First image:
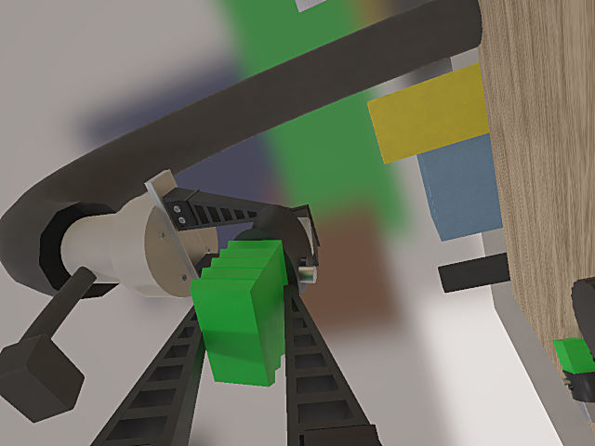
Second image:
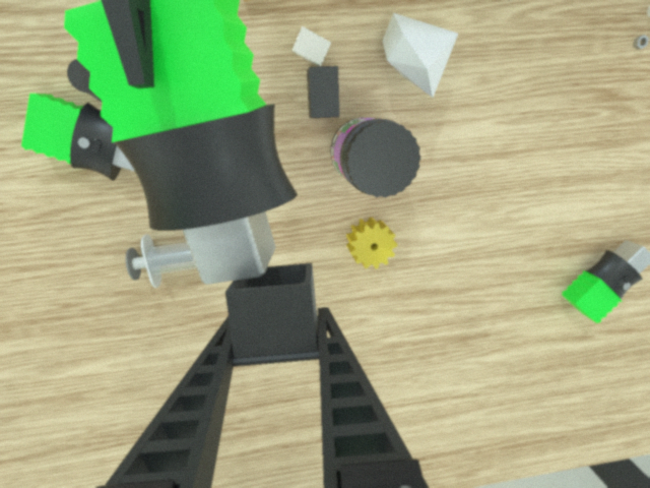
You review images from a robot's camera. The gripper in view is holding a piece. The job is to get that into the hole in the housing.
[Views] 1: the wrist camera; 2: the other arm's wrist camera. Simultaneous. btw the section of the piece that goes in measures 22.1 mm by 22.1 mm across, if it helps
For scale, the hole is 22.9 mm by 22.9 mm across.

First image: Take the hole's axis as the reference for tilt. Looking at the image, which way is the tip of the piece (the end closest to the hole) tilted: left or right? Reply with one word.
right
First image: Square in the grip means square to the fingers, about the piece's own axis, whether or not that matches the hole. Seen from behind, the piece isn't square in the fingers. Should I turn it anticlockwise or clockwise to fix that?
clockwise
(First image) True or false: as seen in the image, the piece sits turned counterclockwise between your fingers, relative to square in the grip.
True
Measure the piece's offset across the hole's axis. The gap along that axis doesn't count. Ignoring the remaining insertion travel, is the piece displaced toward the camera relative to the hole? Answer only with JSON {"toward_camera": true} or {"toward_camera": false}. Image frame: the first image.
{"toward_camera": true}
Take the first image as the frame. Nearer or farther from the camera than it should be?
nearer
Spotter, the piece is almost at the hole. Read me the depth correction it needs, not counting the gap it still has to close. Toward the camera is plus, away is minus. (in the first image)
-12.1 mm
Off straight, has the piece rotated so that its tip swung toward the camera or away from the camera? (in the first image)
Away from the camera
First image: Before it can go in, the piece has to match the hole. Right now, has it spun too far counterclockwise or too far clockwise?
clockwise
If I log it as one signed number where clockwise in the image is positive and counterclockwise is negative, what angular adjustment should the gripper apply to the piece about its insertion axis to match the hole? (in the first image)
-7.4°
